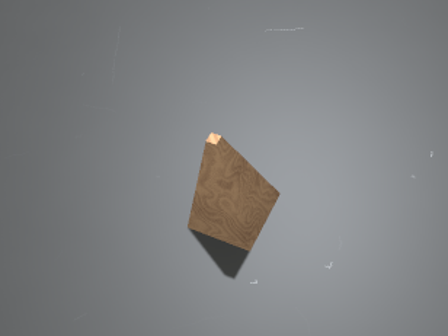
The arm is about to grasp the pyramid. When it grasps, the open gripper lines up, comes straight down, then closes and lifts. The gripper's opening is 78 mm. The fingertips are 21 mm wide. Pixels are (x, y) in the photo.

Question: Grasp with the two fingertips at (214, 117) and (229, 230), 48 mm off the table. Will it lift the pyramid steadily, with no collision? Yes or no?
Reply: Yes
